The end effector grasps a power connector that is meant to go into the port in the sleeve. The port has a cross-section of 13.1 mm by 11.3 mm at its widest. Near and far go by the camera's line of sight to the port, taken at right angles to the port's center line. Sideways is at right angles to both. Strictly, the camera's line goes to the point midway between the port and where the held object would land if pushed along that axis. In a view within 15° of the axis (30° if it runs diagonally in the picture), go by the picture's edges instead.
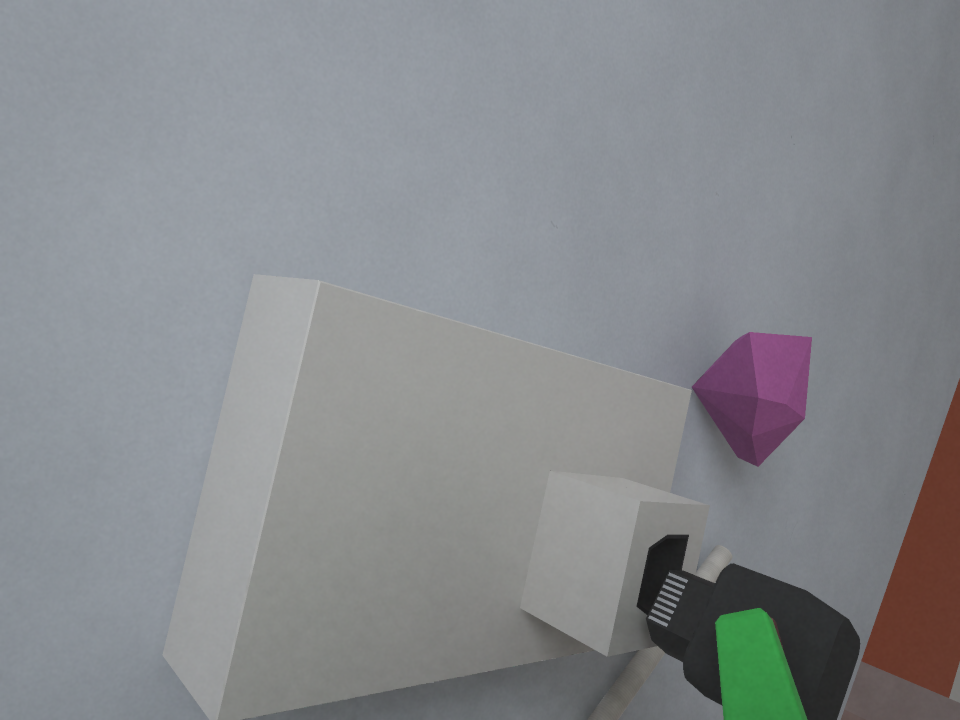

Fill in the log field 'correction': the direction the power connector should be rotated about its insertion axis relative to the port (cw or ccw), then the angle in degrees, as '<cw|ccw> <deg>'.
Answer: ccw 27
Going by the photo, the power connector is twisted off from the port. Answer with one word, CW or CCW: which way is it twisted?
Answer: CW
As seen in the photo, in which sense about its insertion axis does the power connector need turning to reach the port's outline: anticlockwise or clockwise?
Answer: anticlockwise
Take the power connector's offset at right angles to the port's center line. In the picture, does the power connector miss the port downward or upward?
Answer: It misses downward in the picture.
